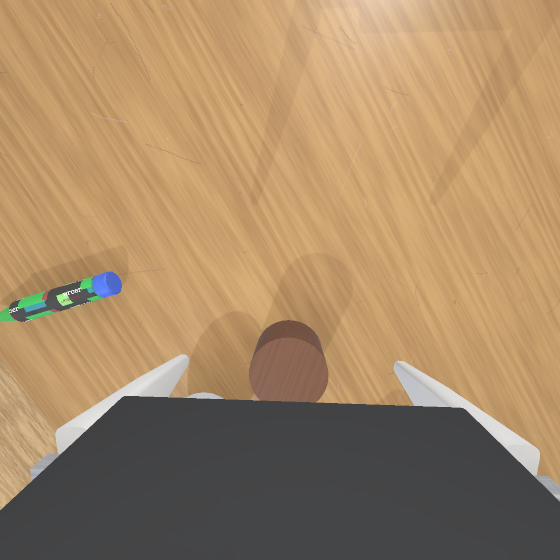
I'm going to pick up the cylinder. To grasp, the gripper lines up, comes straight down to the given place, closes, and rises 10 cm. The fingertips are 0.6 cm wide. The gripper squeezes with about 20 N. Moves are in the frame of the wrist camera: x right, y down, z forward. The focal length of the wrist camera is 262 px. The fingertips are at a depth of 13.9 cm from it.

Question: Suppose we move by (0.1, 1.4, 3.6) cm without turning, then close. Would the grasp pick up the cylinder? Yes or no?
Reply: Yes

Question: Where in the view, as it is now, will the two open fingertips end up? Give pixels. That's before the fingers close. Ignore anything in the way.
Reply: (209, 364) and (372, 369)

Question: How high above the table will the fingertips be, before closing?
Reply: 3.0 cm
